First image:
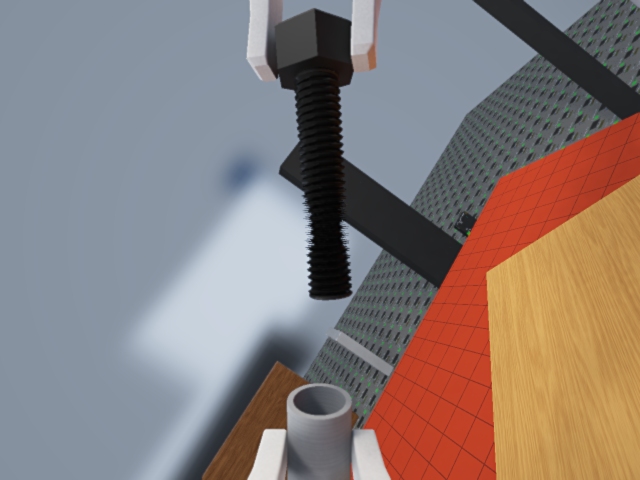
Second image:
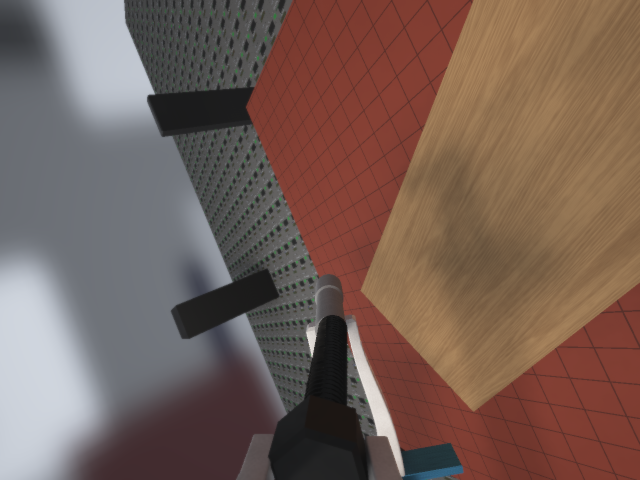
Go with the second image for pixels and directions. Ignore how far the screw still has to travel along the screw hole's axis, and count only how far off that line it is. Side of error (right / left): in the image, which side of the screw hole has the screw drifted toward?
Right
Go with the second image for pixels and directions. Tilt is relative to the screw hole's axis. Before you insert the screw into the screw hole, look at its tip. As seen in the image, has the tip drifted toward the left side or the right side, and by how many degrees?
The right side, 4 degrees
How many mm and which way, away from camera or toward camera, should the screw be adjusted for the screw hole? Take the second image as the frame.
16.0 mm away from the camera.
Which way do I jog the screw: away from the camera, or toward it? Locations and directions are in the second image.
away
